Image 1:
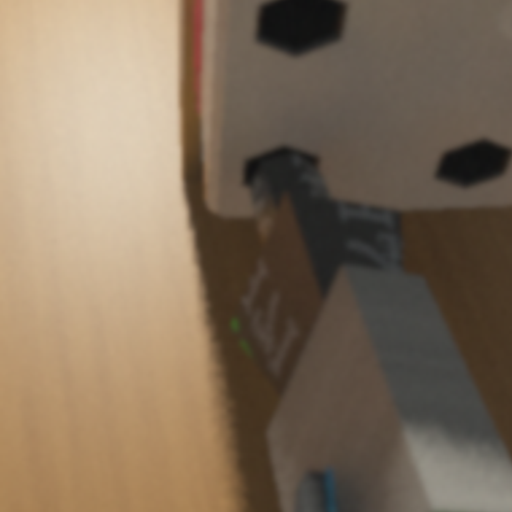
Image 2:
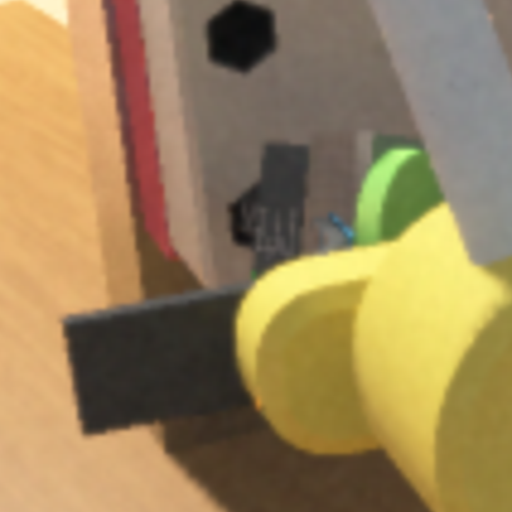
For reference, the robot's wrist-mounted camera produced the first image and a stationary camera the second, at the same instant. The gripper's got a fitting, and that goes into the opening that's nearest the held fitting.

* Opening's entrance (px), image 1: (280, 171)
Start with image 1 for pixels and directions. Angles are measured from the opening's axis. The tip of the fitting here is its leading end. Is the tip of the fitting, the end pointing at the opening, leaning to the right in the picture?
No
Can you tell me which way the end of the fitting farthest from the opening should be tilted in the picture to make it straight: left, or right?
Left
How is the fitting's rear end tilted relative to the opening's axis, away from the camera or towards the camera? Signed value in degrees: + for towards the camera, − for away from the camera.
17
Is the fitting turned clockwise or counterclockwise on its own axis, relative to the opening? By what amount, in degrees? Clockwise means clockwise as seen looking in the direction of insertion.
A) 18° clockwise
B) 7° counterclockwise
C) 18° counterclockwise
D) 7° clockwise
A
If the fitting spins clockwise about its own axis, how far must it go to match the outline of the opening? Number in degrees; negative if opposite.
-18
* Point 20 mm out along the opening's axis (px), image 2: (295, 255)
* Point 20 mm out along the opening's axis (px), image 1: (295, 278)
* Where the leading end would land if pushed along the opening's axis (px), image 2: (263, 207)
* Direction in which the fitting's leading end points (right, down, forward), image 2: [-0.43, -0.04, 0.90]
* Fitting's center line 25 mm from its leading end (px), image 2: (311, 216)
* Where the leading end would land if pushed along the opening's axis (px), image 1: (282, 164)
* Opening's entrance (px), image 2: (263, 217)
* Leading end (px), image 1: (284, 180)
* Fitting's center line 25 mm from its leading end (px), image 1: (319, 287)
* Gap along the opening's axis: 3.4 mm
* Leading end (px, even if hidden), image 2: (268, 213)
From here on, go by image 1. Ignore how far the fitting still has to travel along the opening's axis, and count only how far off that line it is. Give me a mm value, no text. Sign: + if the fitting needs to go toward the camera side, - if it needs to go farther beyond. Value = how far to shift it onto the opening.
-2.1
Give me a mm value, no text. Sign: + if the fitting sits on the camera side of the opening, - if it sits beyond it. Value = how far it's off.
2.1
